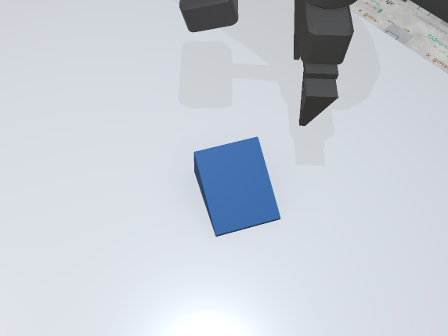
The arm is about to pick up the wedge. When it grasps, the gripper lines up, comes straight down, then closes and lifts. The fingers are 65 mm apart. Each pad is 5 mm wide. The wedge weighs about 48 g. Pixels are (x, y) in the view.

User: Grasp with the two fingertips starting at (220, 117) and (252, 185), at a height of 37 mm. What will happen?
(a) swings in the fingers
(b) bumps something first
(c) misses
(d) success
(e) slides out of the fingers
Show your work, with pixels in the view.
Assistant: Way in: clear.
Between the pads: nothing. They close 8 mm short of it.
Answer: c
